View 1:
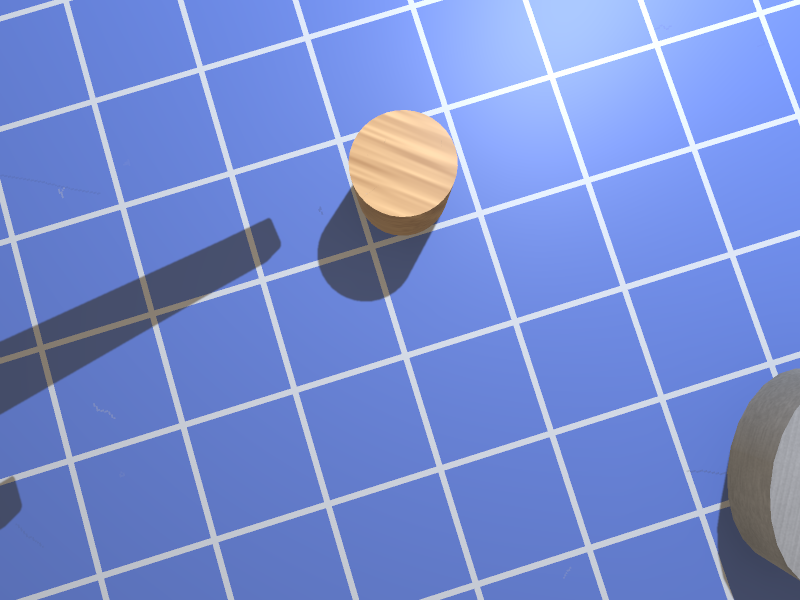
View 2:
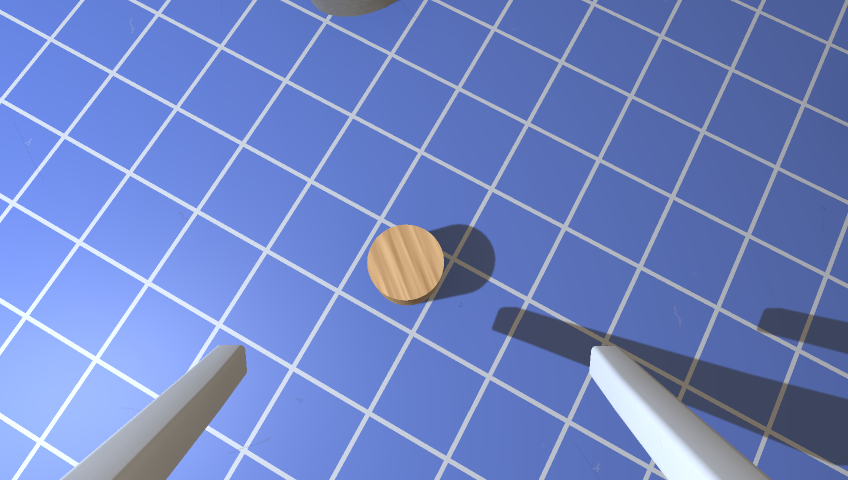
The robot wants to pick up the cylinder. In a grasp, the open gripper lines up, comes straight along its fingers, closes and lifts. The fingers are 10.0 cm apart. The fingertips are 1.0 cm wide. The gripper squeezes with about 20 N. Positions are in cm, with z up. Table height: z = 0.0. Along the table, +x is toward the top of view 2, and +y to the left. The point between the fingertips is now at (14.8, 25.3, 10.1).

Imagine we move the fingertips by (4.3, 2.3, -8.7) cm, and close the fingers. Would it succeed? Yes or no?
Yes

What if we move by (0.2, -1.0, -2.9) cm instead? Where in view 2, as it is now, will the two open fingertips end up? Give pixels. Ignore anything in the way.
(303, 351) and (588, 351)

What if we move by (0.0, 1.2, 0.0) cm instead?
(204, 360) and (549, 361)
